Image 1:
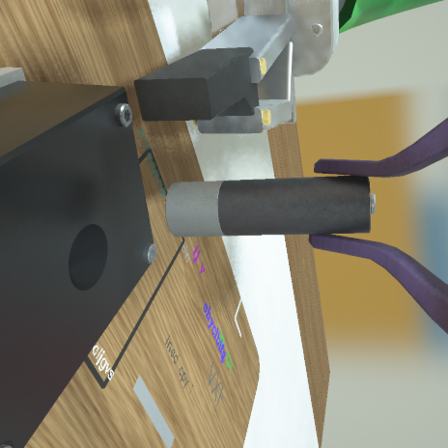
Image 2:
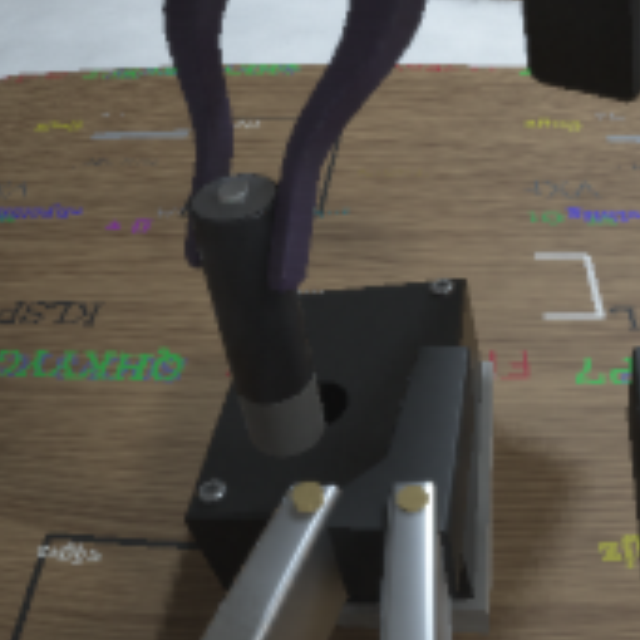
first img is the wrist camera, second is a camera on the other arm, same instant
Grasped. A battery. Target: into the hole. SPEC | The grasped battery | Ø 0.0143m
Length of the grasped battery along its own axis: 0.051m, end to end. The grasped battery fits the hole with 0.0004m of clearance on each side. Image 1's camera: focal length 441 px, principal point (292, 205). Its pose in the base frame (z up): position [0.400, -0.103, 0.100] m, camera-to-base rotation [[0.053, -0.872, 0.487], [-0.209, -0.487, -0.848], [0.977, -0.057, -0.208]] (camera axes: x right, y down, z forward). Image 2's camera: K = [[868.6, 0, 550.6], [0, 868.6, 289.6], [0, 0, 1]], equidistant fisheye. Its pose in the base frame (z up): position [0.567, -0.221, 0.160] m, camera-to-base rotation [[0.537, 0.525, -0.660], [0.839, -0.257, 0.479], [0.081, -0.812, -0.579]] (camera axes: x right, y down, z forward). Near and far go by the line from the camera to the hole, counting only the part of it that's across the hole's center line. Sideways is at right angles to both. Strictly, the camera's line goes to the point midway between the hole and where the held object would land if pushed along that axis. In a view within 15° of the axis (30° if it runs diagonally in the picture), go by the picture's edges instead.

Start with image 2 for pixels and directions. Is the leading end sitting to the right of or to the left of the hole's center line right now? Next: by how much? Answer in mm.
Left, 6.6 mm
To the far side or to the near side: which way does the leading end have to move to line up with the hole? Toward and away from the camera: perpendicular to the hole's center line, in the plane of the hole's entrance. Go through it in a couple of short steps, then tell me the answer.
Image 2: leading end at (287, 429), hole at (314, 405)
Image 1: leading end at (175, 209), hole at (89, 257)
Let g be the gap along the axis, d the offset away from image 2's camera, and s the offset to the right in image 2
s ≈ -6.6 mm
In image 2 it looks -2.5 mm out along the axis: 0.77 g + 0.64 d + 0.01 s = -2.5
In image 1 it looks 18.3 mm out along the axis: 0.86 g - 0.22 d - 0.47 s = 18.3
Solving: g = 12.8 mm, d = -19.2 mm
Final answer: Far side
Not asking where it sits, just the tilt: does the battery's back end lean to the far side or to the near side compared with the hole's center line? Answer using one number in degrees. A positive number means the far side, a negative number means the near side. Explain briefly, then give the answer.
If it were straight, the battery would be seen about 49° from end-on
It's seen about 45° from end-on
Its back end leans 49 - 45 = 4° to the near side, so its leading end points to the far side
Final answer: -4
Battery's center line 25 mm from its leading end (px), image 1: (269, 206)
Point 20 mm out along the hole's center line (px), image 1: (173, 266)
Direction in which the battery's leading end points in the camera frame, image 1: [-0.99, 0.03, 0.15]
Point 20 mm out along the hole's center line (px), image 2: (288, 331)
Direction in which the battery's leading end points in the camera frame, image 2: [-0.03, 0.79, 0.61]
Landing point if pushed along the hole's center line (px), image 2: (305, 476)
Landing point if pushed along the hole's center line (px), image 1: (129, 205)
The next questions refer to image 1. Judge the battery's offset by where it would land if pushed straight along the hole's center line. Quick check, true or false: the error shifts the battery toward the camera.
False
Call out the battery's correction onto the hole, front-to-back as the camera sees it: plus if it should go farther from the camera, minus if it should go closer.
-15.2 mm
